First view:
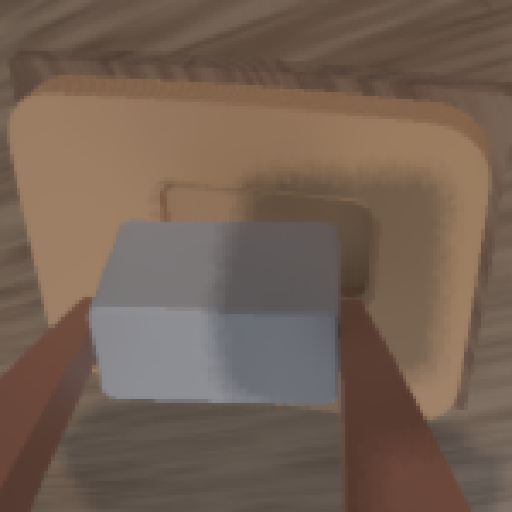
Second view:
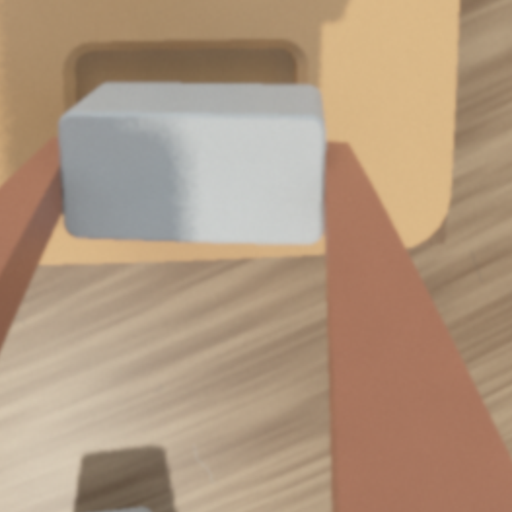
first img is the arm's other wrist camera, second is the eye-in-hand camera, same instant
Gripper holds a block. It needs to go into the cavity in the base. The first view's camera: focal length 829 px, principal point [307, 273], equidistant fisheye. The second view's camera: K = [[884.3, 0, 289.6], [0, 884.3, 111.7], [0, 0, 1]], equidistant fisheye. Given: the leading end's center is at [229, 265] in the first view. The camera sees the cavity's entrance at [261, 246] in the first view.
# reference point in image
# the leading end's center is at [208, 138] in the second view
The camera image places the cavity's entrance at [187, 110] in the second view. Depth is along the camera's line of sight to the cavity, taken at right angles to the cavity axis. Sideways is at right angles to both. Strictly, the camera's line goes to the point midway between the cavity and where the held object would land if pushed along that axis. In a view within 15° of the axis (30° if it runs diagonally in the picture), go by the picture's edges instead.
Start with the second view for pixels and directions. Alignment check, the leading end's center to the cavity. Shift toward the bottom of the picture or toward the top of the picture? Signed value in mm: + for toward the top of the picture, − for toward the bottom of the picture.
3
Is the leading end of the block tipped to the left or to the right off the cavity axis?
Right
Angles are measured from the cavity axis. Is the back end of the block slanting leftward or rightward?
It slants leftward.
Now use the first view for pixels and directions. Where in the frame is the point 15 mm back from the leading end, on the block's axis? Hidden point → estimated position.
[221, 315]
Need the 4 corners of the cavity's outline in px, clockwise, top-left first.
[155, 186], [370, 209], [365, 305], [165, 279]
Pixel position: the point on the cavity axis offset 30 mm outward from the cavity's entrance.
[218, 343]
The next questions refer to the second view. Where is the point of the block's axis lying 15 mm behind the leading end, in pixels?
[198, 160]
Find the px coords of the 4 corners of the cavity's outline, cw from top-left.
[72, 52], [299, 49], [297, 164], [77, 171]
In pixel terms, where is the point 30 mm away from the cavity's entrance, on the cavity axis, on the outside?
[197, 146]
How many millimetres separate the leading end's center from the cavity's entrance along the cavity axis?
12 mm
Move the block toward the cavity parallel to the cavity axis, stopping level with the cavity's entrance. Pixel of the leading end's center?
[203, 125]
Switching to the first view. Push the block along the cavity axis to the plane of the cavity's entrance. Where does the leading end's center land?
[245, 232]
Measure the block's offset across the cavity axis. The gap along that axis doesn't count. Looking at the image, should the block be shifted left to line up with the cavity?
No
